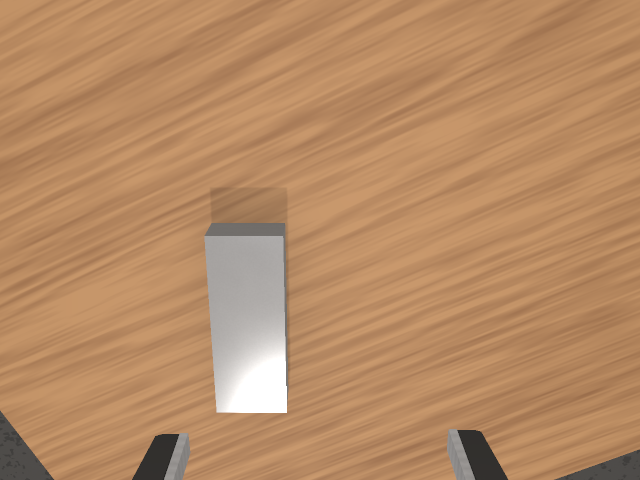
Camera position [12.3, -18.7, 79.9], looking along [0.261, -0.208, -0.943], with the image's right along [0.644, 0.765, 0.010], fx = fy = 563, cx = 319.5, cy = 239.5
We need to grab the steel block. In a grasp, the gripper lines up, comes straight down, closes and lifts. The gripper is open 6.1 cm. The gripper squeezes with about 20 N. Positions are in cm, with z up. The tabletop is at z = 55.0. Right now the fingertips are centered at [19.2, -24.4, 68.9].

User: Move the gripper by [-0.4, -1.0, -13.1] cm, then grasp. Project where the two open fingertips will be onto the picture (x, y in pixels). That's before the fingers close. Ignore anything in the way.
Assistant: [228, 255] and [361, 254]

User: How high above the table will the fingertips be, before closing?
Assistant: 0.8 cm

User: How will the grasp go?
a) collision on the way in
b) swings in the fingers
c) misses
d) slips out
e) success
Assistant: a

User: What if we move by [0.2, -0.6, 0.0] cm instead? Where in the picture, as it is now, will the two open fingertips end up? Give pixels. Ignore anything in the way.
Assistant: [177, 461] and [431, 458]

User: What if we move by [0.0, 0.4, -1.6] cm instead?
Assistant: [213, 393] and [446, 390]
